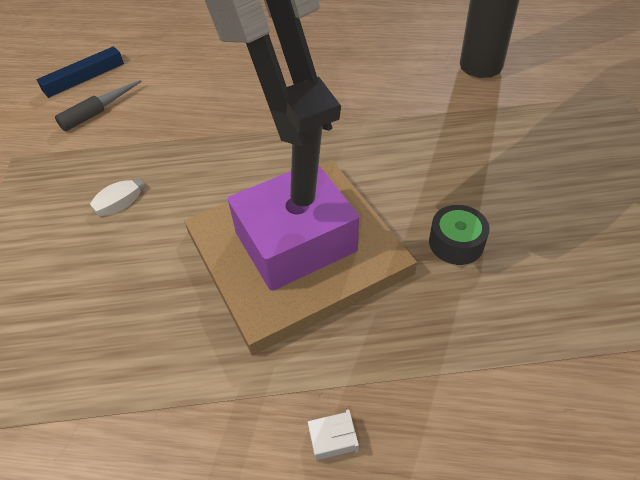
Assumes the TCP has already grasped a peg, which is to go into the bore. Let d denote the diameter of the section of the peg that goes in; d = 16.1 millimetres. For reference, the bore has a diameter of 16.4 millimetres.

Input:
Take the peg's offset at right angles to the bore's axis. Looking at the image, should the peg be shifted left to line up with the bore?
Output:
Yes

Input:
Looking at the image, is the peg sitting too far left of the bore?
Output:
No

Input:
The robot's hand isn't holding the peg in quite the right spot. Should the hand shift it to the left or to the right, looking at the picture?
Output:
It should shift it to the left.

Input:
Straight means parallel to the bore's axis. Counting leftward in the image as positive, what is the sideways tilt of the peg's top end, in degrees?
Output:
-5°

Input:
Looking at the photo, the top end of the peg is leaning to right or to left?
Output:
right

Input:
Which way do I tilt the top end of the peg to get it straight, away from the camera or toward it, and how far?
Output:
Away from the camera, 7 degrees

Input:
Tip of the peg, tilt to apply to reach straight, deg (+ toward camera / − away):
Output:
7°

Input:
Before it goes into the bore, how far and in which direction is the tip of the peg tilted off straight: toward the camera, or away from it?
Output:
7° away from the camera

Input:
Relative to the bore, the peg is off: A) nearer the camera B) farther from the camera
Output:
A

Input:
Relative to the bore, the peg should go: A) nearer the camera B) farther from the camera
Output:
B
